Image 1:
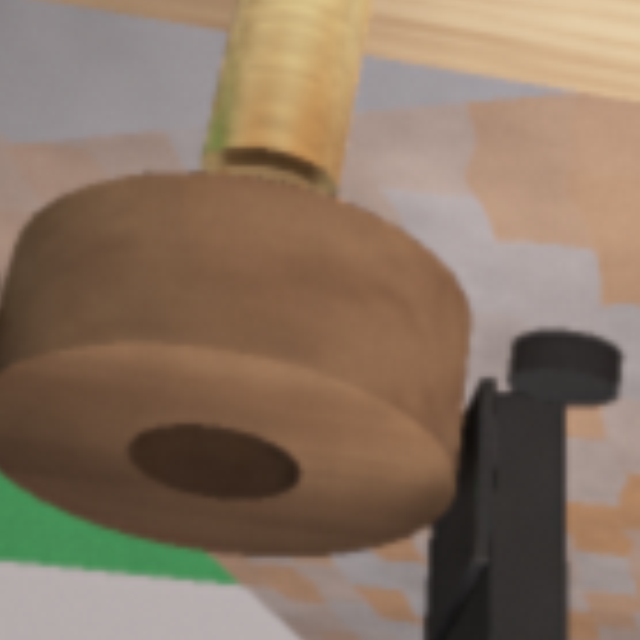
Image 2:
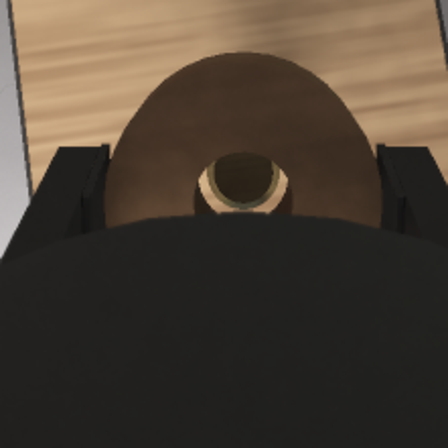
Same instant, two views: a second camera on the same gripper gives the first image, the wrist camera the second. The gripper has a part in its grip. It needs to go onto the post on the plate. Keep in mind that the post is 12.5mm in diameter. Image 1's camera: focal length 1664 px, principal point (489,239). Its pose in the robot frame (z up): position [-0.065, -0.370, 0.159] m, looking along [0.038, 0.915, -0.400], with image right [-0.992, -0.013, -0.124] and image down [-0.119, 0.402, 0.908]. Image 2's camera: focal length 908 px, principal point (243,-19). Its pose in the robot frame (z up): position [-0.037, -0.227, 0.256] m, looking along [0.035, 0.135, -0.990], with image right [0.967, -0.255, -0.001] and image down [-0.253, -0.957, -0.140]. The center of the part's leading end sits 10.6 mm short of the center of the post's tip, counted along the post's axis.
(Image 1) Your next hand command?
Swing the part's rear end 9° further from the camera, pivoting on its leading end. Then slide it straight on.

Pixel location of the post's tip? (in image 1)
(266,190)

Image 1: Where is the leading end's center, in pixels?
(244,301)

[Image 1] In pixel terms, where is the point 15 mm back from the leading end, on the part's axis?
(215,460)

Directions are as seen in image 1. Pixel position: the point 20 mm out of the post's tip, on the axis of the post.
(224,404)

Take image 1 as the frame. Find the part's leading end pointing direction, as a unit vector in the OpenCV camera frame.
[0.08, -0.84, 0.54]

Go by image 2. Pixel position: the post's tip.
(243,172)

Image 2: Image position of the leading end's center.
(243,176)

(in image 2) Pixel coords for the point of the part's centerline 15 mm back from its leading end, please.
(243,201)

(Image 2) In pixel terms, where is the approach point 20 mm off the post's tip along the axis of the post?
(243,181)

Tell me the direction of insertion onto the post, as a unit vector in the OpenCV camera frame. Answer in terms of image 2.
[0.00, 0.14, 0.99]

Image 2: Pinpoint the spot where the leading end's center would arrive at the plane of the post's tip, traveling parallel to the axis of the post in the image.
(243,171)

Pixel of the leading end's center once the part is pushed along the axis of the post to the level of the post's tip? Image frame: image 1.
(266,191)

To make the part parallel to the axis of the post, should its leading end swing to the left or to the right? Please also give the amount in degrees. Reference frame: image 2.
0°
